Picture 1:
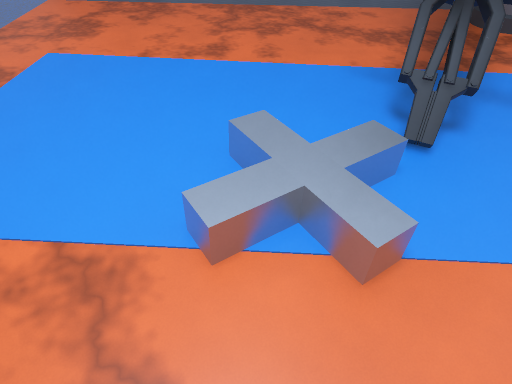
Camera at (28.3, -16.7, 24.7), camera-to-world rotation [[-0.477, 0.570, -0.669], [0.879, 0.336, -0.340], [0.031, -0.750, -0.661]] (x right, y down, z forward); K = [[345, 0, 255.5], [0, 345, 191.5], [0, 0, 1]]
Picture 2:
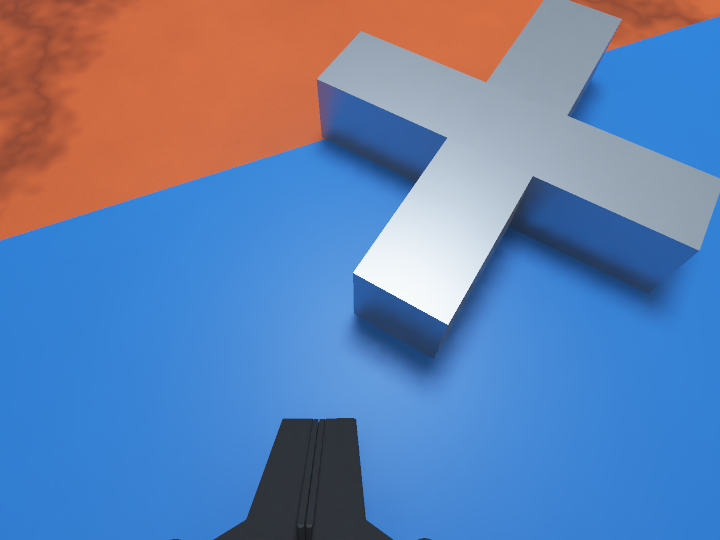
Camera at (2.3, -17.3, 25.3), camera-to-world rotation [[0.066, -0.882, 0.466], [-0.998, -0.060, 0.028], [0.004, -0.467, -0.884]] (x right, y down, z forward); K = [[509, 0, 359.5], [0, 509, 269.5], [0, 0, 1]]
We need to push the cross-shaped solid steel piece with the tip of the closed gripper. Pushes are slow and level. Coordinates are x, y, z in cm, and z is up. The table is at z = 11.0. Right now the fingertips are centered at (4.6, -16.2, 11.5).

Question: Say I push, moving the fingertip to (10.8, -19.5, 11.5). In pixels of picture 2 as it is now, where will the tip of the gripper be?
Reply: (445, 240)

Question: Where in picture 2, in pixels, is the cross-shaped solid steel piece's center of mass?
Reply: (497, 155)

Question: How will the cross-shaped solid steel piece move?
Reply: It slides along with almost no turn.
